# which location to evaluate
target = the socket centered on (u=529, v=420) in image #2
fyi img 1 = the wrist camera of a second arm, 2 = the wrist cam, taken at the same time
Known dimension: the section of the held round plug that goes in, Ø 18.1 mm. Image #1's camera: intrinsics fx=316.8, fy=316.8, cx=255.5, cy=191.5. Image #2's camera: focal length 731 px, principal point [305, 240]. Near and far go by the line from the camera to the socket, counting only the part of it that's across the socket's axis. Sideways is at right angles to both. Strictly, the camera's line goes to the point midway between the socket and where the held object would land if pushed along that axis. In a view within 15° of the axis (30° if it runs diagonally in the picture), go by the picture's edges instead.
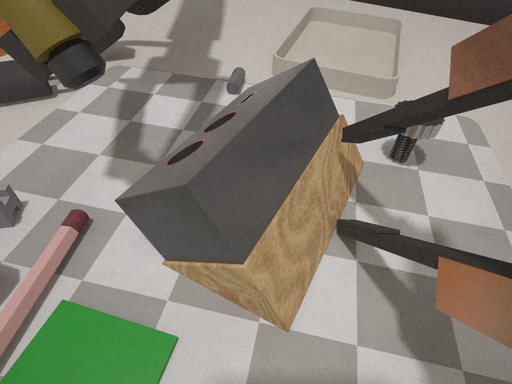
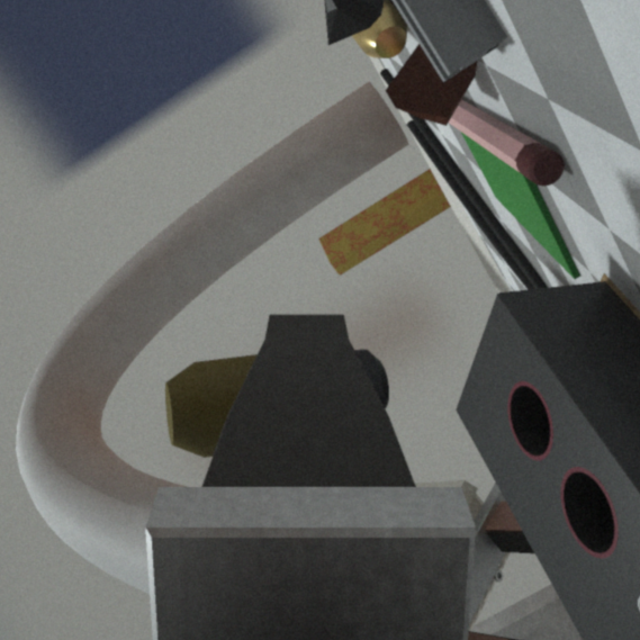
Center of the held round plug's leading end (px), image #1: [90, 81]
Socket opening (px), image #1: [185, 152]
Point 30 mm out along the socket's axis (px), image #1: [142, 90]
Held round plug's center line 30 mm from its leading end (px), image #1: [31, 3]
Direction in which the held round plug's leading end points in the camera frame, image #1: [0.48, 0.78, 0.40]
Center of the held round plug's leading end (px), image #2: [379, 383]
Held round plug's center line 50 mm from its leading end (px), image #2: [178, 412]
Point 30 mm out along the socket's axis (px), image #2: [427, 437]
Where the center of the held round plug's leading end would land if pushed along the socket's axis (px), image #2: [526, 363]
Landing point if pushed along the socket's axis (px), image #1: [156, 169]
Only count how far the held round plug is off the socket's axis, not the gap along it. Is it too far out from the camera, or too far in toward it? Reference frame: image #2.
Too far in toward the camera, 5 mm.
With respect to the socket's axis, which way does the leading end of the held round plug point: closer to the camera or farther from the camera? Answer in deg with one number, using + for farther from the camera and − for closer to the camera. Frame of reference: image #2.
0
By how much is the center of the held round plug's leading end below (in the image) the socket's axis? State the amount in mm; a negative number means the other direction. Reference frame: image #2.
-15
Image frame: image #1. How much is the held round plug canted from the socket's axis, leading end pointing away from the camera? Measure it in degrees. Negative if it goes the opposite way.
0
